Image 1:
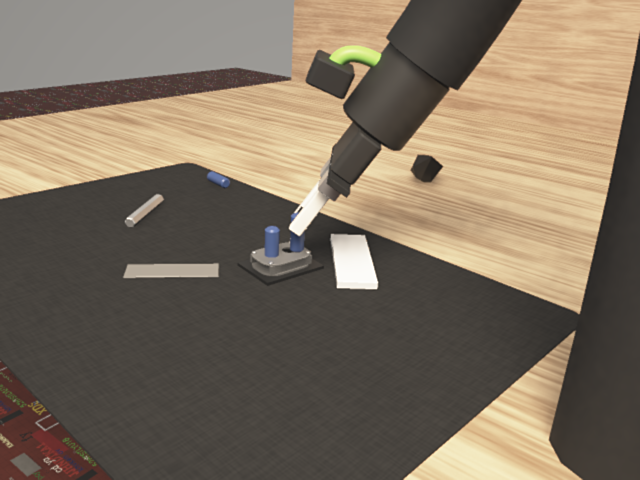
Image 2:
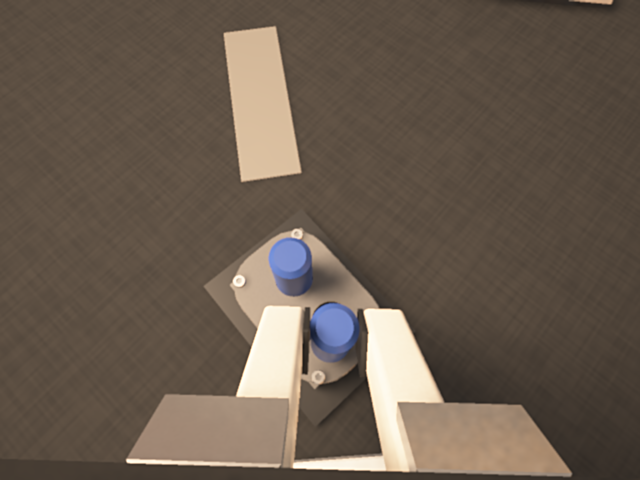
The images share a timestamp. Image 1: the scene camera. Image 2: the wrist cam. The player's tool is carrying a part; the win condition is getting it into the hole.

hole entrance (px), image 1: (288, 249)
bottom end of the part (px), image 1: (296, 250)
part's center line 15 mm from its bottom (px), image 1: (297, 236)
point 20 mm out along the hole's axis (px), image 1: (289, 231)
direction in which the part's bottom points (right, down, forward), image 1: [-0.06, 0.92, 0.39]
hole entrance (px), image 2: (331, 320)
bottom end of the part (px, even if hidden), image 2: (329, 342)
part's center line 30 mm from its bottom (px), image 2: (333, 330)
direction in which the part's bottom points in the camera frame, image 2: [-0.01, 0.36, 0.93]
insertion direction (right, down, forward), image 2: [0.00, 0.36, 0.93]
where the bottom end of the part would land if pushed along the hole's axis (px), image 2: (329, 342)
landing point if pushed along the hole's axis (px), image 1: (296, 250)
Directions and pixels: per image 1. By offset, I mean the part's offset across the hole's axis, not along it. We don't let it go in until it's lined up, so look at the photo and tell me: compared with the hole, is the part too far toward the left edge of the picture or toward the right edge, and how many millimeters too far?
Toward the right edge, 7.6 mm
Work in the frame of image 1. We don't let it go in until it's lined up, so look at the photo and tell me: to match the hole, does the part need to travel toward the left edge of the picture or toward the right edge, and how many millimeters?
Toward the left edge, 7.6 mm
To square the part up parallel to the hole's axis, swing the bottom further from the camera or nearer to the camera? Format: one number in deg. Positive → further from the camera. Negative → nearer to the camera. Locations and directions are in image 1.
0
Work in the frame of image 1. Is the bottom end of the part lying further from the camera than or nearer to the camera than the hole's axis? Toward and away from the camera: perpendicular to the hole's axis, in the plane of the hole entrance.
nearer
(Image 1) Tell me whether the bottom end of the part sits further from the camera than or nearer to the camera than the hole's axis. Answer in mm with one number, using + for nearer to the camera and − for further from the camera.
1.0
